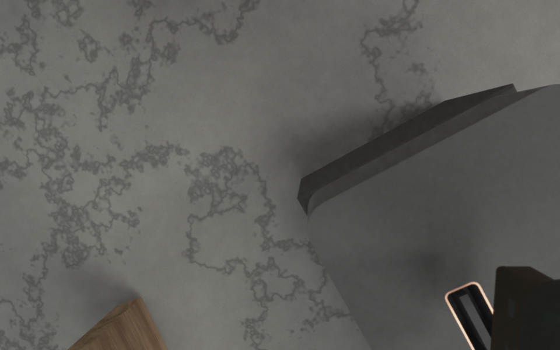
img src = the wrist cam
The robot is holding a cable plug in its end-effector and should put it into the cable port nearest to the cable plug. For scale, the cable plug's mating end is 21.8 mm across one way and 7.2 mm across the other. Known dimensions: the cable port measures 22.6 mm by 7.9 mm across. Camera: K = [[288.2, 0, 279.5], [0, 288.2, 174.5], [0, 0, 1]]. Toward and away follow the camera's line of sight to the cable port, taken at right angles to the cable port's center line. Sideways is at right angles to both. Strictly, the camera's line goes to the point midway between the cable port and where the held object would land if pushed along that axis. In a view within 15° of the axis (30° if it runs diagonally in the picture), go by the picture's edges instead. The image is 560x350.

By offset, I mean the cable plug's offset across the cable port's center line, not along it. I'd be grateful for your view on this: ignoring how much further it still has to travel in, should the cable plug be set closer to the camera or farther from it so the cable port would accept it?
farther
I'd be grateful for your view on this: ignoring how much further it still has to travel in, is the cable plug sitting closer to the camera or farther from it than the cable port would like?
closer
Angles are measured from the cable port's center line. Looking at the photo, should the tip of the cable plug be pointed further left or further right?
It should be pointed further right.
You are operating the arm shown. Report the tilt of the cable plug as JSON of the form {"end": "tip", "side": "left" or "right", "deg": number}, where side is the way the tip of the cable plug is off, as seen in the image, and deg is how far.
{"end": "tip", "side": "left", "deg": 2.0}
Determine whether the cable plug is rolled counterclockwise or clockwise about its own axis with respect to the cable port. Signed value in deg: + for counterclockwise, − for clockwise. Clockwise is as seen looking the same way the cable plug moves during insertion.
-28.4
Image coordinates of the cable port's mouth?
(480,326)
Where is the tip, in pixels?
(510,316)
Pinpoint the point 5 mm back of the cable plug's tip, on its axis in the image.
(529,332)
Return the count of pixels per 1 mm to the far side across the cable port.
3.9
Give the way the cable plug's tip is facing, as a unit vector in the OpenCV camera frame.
[0.07, -0.12, 0.99]
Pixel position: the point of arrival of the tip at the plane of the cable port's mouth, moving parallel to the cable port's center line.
(476,286)
